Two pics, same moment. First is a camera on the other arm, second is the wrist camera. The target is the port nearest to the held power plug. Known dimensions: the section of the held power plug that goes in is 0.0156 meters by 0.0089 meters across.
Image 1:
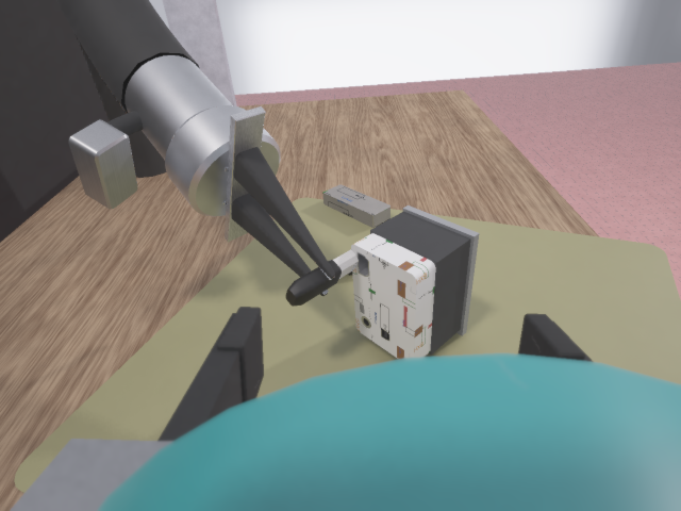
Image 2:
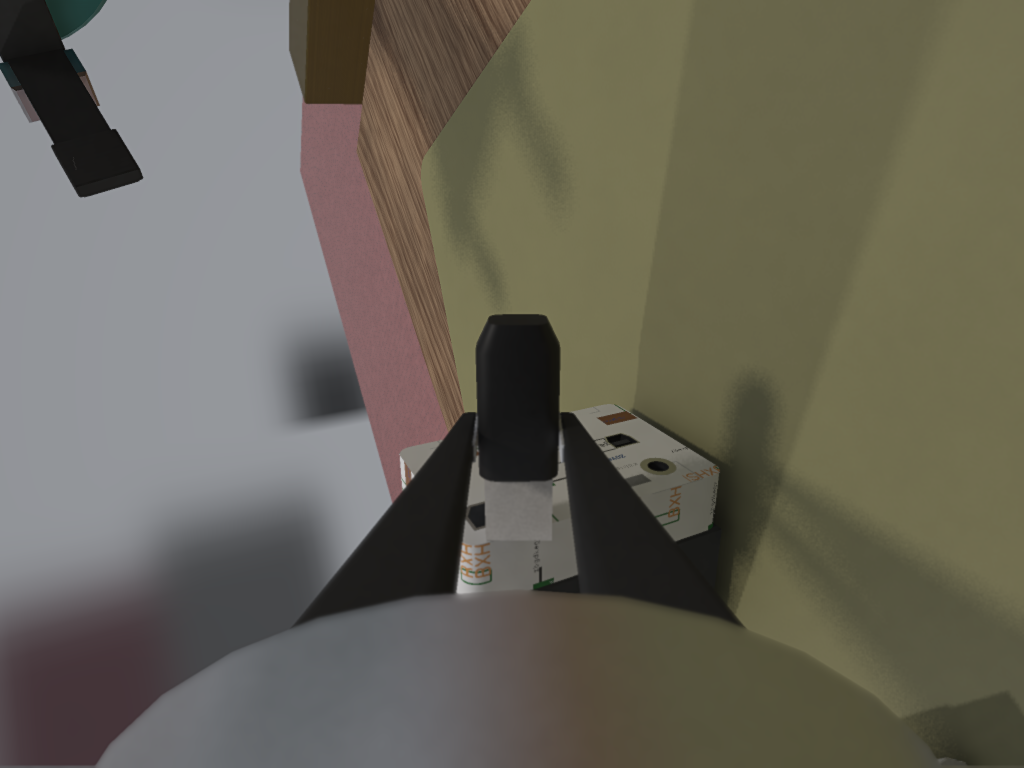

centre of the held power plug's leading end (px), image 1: (352, 260)
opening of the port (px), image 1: (363, 265)
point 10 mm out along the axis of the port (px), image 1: (352, 272)
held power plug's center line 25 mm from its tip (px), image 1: (324, 277)
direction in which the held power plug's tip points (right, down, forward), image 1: [0.73, -0.43, 0.53]
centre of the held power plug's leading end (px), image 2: (518, 530)
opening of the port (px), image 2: (497, 510)
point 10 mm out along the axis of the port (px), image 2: (497, 476)
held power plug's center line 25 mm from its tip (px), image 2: (518, 438)
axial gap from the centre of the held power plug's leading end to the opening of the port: 0.2 mm
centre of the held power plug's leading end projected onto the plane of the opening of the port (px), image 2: (518, 530)
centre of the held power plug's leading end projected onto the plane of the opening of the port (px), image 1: (352, 260)
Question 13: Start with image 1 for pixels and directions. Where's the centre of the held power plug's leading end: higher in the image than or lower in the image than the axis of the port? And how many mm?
6.8 mm higher
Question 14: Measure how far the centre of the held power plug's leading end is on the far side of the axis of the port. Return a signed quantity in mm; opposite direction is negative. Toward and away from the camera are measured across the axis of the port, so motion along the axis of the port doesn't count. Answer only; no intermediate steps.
+8.0
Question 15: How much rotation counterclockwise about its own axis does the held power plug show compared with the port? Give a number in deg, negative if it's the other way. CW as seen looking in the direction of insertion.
-27
